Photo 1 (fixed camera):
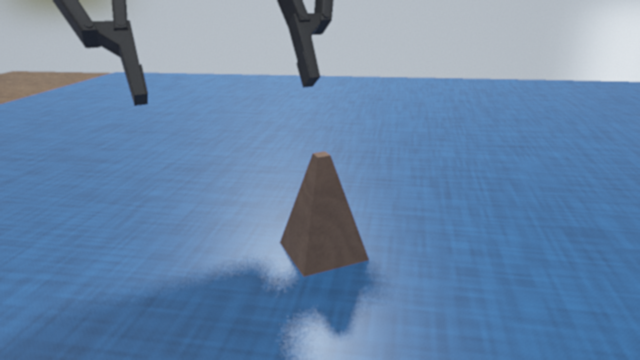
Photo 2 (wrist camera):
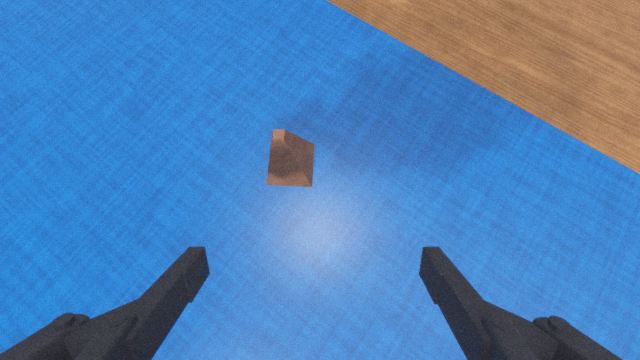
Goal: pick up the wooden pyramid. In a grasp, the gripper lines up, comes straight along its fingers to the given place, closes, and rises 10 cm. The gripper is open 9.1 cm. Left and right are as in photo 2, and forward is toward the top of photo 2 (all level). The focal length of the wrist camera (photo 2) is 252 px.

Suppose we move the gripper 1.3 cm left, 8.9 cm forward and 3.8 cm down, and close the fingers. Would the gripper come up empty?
Yes

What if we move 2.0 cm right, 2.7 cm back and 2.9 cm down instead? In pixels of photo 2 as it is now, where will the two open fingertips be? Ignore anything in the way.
(264, 313) and (445, 315)

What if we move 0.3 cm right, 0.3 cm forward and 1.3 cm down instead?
(225, 251) and (415, 252)
